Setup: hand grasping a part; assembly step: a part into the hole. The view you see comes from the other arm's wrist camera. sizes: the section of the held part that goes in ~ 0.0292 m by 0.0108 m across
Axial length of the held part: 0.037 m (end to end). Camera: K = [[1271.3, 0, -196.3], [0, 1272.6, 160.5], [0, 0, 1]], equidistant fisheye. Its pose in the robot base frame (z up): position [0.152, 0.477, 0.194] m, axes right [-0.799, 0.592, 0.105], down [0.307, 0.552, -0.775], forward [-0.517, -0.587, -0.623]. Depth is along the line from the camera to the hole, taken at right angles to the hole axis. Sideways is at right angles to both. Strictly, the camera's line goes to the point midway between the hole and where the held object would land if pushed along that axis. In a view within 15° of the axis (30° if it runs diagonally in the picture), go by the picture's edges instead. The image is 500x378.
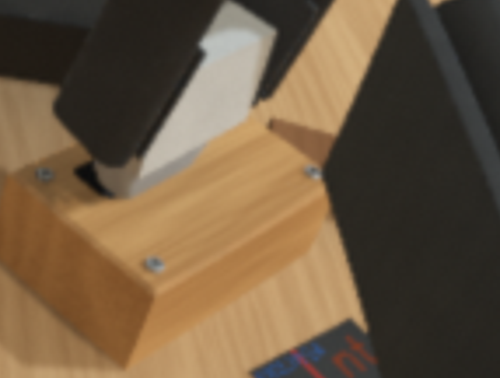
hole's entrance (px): [133, 164]
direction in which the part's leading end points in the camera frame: [-0.07, 0.76, 0.64]
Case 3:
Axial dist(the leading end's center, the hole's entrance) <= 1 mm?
yes
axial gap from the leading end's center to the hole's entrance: 0.6 mm
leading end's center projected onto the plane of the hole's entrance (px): [145, 173]
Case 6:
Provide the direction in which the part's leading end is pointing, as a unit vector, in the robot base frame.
[-0.04, 0.00, -1.00]
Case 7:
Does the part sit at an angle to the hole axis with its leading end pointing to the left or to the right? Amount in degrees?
right, 1°
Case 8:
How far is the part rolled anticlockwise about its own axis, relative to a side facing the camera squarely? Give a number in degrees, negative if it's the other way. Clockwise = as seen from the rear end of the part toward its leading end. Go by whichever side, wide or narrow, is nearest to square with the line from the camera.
-31
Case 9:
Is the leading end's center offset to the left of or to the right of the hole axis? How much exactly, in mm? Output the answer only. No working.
right, 3.2 mm
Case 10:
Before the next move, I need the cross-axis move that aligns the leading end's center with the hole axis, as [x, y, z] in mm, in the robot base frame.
[0.0, -3.7, 0.0]
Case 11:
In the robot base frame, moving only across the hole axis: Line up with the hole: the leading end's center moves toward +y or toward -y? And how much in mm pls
-y, 3.7 mm
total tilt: 2°
